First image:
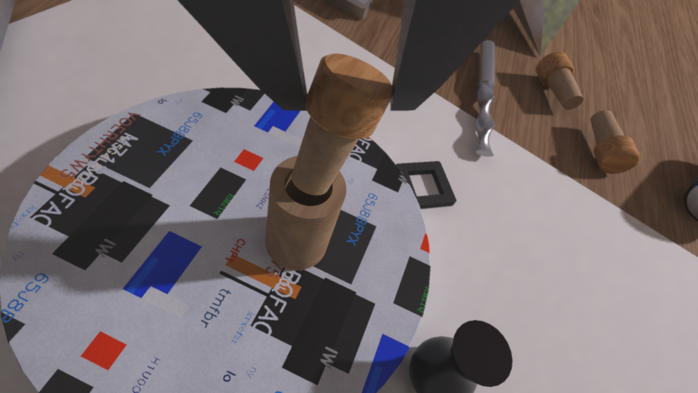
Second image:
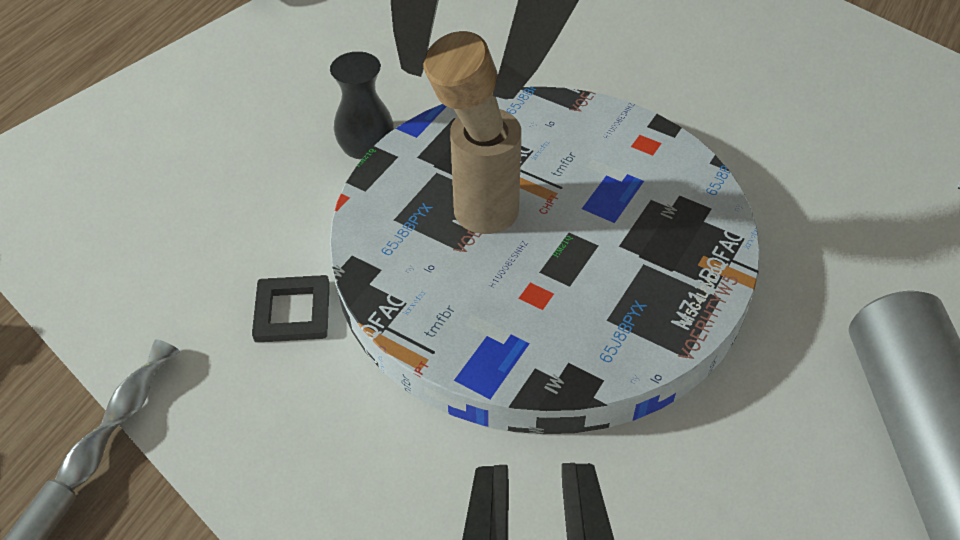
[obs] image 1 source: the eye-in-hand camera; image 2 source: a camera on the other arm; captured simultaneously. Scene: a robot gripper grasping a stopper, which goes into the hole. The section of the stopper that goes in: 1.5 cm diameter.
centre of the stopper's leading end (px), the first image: x=310, y=181
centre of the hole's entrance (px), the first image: x=308, y=185
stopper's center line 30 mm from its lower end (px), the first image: x=346, y=101
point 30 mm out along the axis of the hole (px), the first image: x=323, y=120
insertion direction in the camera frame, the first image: [-0.20, 0.54, 0.82]
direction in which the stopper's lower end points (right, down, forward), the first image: [-0.39, 0.70, 0.60]
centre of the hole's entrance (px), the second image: x=485, y=130
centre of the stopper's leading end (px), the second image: x=485, y=126
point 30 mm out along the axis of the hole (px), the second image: x=485, y=61
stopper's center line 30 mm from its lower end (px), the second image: x=462, y=73
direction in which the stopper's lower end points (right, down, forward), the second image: [0.25, 0.43, 0.87]
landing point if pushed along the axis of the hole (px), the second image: x=485, y=130
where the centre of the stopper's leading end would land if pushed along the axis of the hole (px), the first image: x=309, y=185
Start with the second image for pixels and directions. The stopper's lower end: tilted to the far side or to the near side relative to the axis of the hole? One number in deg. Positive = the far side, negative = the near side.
13
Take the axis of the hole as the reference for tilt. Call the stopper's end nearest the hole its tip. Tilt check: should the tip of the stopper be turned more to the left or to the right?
left
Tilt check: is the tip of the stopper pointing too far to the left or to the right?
right
